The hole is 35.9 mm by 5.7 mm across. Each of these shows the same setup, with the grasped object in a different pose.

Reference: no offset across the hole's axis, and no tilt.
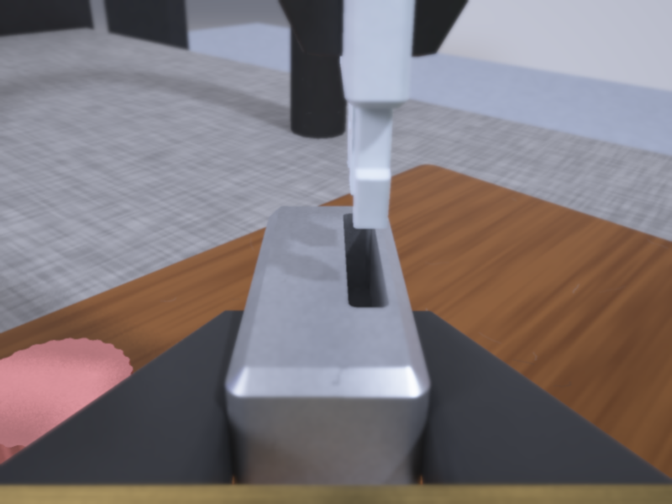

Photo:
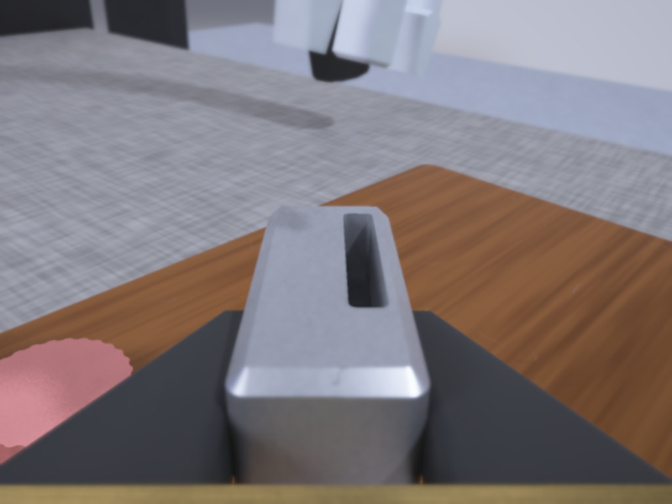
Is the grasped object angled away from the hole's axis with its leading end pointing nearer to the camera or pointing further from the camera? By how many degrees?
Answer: 7° nearer
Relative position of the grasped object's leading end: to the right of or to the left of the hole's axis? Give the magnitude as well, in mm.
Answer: 1 mm left
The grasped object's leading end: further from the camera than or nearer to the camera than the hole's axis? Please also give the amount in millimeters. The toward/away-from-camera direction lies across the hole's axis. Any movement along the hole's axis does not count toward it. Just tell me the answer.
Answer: 16 mm nearer
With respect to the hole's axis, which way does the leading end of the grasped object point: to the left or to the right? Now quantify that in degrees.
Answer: 12° left
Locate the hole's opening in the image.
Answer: (362, 252)
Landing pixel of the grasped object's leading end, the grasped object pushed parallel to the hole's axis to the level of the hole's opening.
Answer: (355, 299)
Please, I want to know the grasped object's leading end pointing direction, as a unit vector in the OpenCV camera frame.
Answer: [-0.22, 0.92, 0.31]

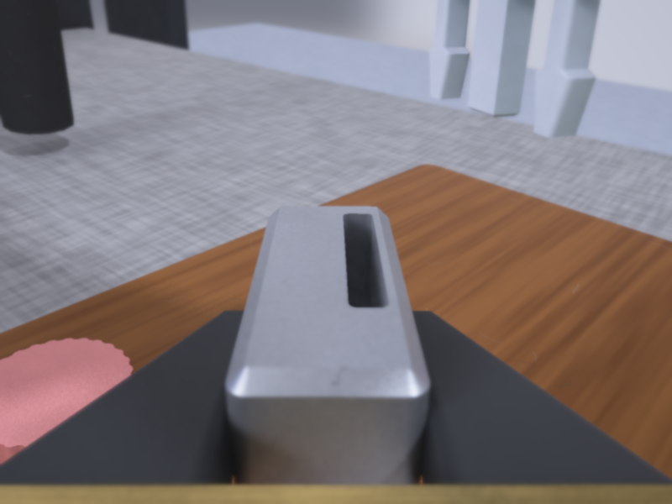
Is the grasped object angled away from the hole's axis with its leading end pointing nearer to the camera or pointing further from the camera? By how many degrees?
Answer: 0°
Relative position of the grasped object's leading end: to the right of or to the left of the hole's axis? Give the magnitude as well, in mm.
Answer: 18 mm right
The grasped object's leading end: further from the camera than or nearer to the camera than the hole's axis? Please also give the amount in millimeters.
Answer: 3 mm further
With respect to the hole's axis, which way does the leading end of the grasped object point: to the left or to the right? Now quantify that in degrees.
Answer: 0°
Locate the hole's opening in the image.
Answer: (362, 252)
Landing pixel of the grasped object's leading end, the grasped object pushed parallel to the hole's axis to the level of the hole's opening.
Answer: (475, 253)
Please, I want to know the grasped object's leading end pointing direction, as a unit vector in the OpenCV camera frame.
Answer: [-0.01, 0.91, 0.42]

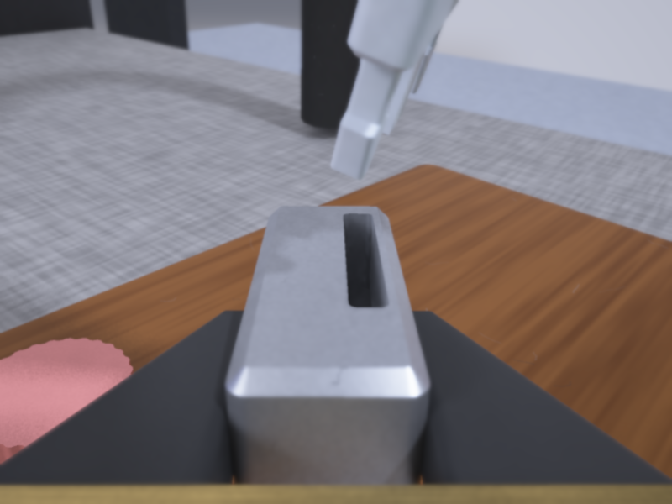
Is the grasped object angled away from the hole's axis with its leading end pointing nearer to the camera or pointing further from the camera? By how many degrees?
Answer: 19° further
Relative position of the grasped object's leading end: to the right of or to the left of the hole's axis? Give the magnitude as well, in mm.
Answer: 2 mm right
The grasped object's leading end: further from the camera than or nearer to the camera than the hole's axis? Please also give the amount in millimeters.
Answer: 2 mm nearer
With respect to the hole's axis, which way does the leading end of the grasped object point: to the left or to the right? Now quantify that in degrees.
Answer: 15° left
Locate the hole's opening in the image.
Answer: (362, 252)
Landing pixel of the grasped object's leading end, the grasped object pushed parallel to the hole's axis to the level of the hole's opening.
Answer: (374, 256)
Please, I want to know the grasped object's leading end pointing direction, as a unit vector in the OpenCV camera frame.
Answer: [-0.24, 0.69, 0.68]

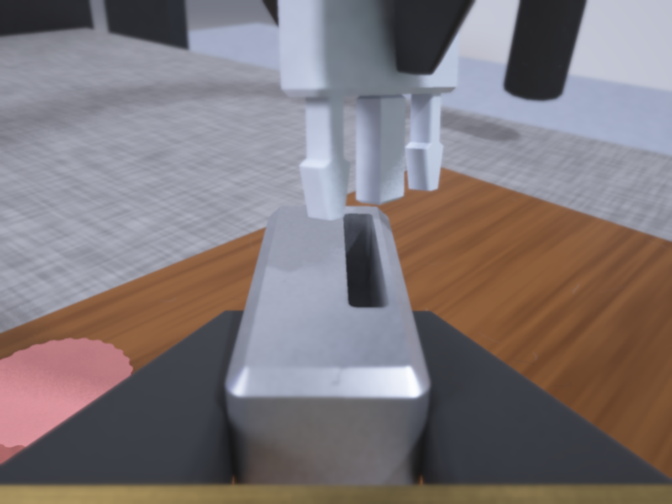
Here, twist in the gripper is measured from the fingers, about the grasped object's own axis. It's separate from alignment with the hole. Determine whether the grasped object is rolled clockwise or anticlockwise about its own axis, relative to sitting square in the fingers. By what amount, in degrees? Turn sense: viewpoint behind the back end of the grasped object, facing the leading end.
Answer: 13° clockwise
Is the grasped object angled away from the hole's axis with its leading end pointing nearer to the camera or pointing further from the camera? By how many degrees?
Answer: 9° nearer
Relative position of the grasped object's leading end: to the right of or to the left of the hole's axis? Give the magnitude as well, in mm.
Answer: 3 mm right
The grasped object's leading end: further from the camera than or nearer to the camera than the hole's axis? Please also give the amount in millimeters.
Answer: 1 mm further
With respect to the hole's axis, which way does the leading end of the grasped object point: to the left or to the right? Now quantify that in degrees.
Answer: 2° right
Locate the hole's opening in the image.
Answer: (362, 252)
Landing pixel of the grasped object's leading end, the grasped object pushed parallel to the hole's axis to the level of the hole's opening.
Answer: (378, 251)
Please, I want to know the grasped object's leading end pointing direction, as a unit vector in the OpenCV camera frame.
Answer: [0.01, 0.96, 0.27]

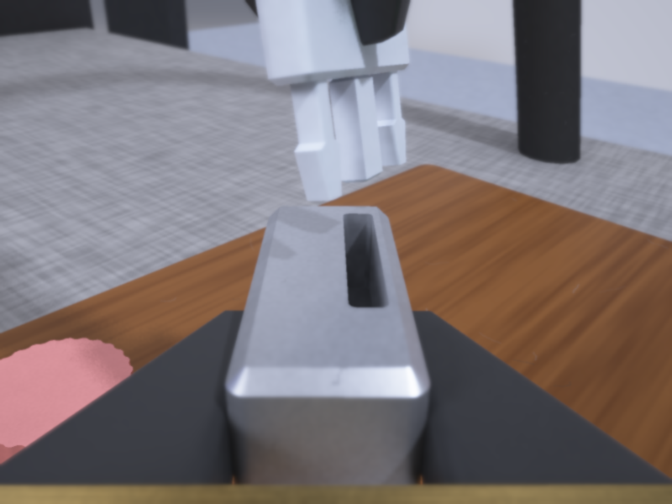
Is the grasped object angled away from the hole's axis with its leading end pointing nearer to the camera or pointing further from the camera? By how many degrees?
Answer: 8° nearer
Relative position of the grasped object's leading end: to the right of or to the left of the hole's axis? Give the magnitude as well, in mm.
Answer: 0 mm
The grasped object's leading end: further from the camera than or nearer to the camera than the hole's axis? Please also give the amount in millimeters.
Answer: 5 mm further
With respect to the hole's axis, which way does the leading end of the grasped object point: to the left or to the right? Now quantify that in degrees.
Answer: 8° right
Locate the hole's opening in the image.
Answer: (362, 252)
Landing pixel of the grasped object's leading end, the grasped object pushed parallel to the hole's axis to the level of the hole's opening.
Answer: (360, 239)
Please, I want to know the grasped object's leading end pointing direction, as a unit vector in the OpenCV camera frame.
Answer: [0.13, 0.95, 0.28]

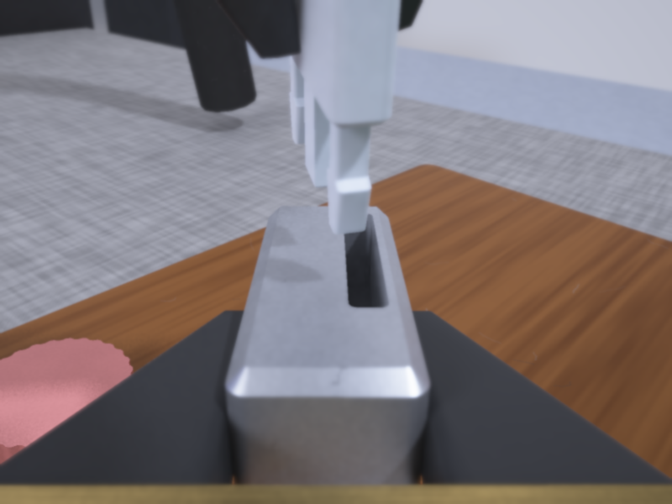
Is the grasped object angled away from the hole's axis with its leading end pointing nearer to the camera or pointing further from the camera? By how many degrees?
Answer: 11° further
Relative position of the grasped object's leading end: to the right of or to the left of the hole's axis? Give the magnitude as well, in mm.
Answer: 6 mm left
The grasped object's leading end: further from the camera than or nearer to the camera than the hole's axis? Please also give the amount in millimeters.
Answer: 1 mm nearer
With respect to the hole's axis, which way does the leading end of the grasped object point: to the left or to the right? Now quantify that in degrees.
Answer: 1° left
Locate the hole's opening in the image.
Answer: (362, 252)
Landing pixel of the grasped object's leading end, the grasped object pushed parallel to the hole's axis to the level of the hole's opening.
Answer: (324, 254)
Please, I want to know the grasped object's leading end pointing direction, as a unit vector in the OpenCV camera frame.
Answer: [-0.01, 0.81, 0.59]

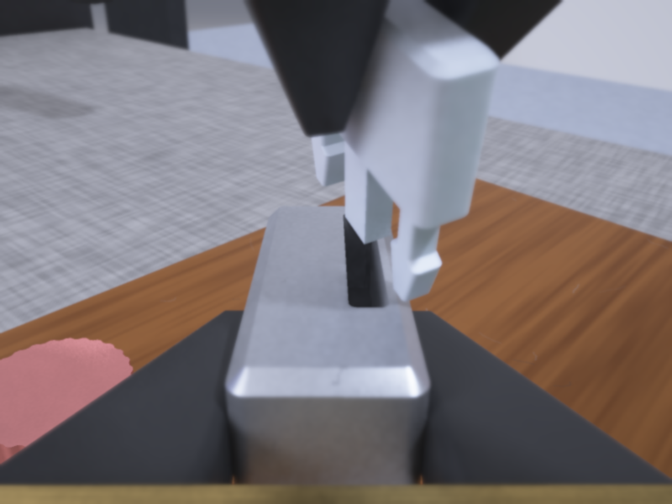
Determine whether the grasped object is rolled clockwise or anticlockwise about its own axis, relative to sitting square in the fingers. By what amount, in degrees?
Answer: 1° anticlockwise
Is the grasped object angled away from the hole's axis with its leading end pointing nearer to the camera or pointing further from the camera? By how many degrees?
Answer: 21° further
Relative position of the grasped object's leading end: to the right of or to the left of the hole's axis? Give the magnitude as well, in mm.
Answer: 1 mm right
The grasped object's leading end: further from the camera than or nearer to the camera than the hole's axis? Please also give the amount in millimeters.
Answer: 3 mm nearer
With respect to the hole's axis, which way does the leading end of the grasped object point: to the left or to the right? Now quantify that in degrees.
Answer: 0°
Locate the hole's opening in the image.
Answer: (362, 252)
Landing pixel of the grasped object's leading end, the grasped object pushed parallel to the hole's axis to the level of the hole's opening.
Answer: (366, 260)
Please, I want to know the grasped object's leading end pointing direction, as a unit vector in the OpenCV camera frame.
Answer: [0.01, 0.70, 0.72]
